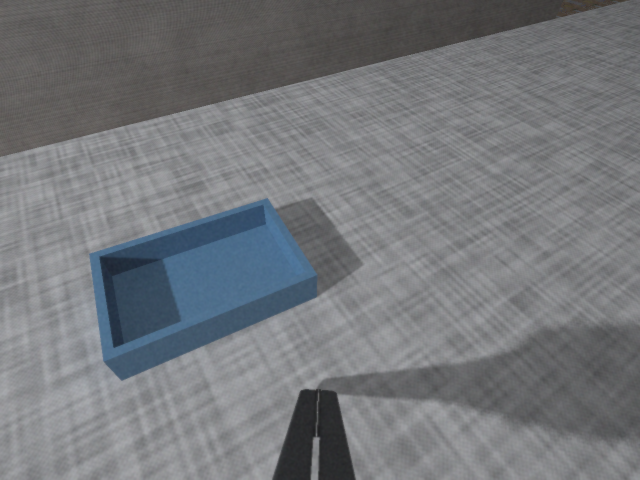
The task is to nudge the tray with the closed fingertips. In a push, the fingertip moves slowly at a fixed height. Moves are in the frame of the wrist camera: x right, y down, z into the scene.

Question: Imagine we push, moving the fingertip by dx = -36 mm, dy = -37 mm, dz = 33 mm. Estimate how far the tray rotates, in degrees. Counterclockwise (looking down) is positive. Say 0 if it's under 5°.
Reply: 9

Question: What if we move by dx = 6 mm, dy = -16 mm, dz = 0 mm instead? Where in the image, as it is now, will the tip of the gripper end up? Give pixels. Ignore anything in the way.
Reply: [333, 352]
